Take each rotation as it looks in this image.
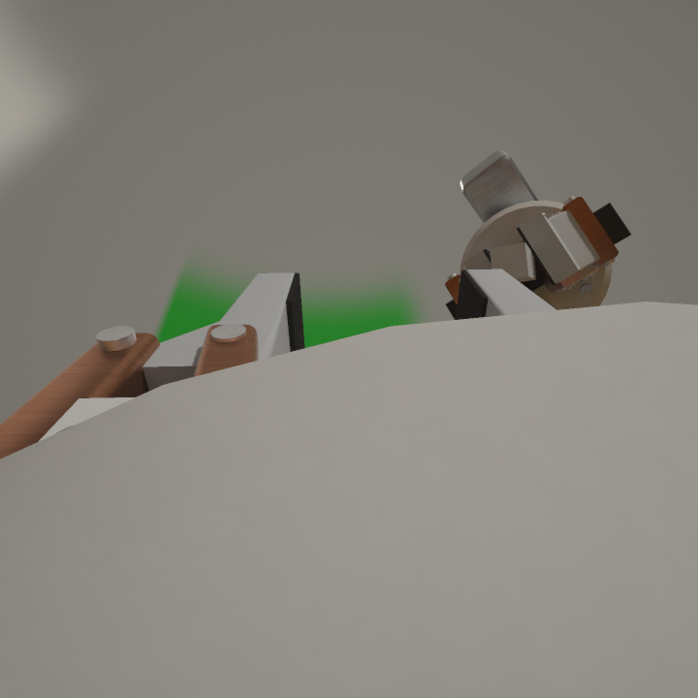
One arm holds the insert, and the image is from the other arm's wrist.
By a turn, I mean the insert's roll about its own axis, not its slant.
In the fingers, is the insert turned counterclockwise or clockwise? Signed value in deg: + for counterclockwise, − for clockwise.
-23.9
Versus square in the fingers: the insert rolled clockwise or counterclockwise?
Clockwise
